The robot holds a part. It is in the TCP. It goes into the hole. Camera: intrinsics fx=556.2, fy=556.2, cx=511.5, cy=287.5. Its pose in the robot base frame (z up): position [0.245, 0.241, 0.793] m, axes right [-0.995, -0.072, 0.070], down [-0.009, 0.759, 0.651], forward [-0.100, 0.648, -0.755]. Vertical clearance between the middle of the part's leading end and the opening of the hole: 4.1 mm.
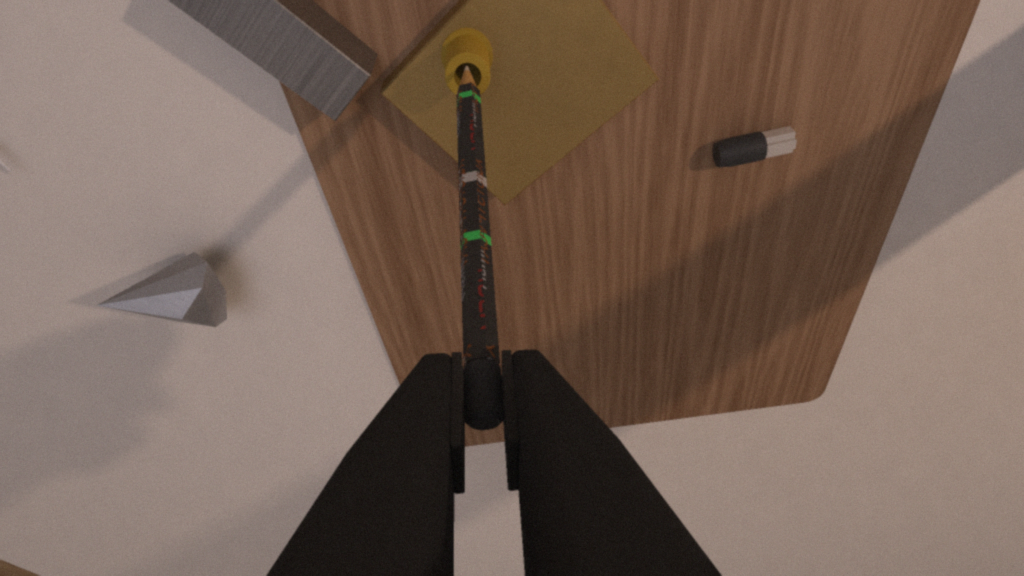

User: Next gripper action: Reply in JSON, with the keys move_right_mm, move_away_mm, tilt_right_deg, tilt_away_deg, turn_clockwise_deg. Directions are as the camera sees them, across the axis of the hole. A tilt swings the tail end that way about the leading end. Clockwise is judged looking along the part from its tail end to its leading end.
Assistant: {"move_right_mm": 0.3, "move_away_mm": 5.1, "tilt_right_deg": -1, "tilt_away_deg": -11, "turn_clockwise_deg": 0}
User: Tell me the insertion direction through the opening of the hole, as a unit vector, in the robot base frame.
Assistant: [0.00, 0.00, -1.00]
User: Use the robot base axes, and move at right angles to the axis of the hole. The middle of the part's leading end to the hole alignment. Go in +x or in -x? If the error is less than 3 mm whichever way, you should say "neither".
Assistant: neither
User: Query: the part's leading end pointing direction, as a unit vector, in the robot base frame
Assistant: [0.02, -0.19, -0.98]
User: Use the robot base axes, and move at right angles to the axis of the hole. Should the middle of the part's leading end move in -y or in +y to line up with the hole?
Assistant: +y
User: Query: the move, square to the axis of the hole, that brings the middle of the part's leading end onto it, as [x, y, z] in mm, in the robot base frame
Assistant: [-0.5, 5.1, 0.0]
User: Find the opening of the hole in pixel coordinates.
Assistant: (467, 76)
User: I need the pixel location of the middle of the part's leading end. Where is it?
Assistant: (466, 67)
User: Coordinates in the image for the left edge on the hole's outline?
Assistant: (454, 76)
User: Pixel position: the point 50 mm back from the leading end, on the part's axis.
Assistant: (470, 149)
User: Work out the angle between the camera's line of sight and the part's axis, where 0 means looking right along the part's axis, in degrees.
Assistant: 30°
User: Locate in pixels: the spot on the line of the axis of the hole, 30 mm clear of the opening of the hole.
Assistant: (468, 107)
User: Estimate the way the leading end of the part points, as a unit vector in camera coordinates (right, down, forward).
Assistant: [-0.08, -0.78, 0.62]
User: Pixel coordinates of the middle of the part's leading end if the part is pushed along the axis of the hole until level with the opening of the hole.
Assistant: (466, 63)
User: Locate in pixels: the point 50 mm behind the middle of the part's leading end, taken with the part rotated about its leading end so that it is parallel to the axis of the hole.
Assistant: (468, 123)
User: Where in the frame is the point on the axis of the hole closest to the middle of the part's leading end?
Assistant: (467, 80)
